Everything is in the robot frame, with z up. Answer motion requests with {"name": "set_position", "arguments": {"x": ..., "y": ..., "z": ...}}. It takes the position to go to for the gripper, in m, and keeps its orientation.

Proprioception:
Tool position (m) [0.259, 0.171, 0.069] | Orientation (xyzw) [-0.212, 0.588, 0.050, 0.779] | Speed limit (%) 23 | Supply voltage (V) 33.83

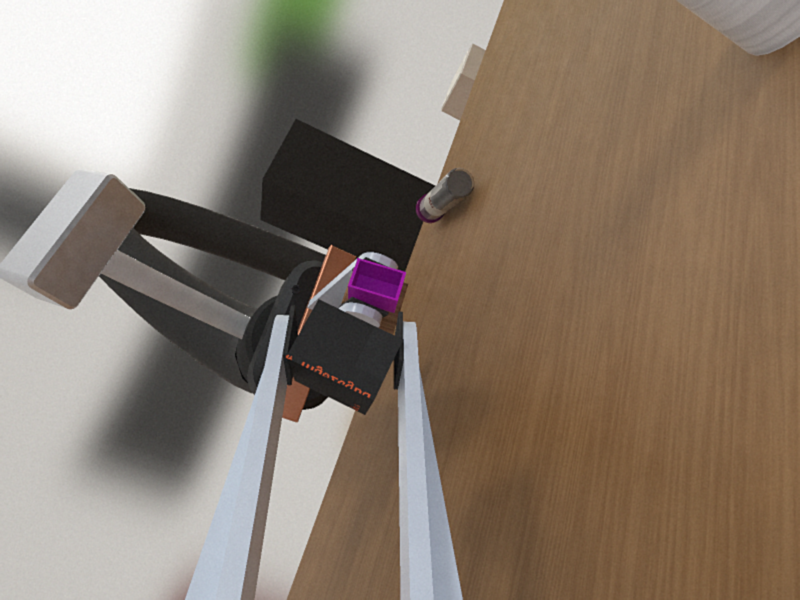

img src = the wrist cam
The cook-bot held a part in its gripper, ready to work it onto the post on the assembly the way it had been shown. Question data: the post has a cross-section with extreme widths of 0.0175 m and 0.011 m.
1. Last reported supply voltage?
33.83 V
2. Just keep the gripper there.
{"name": "set_position", "arguments": {"x": 0.259, "y": 0.171, "z": 0.069}}
